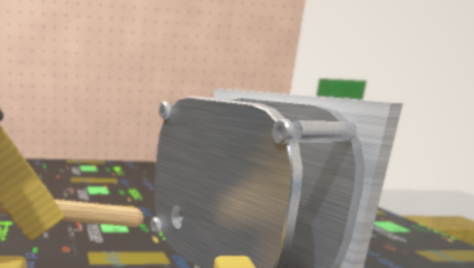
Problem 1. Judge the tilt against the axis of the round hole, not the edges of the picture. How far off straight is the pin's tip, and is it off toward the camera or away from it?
6°, toward the camera

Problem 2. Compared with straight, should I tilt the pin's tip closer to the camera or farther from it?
Farther from the camera.

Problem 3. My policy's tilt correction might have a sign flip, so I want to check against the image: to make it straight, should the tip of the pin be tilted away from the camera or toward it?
The tip should be tilted away from the camera.

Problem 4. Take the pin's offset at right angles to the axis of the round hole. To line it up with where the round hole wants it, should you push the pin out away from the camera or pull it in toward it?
Push out

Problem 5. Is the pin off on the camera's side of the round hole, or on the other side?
the camera's side

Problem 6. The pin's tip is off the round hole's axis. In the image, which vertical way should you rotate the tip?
Up
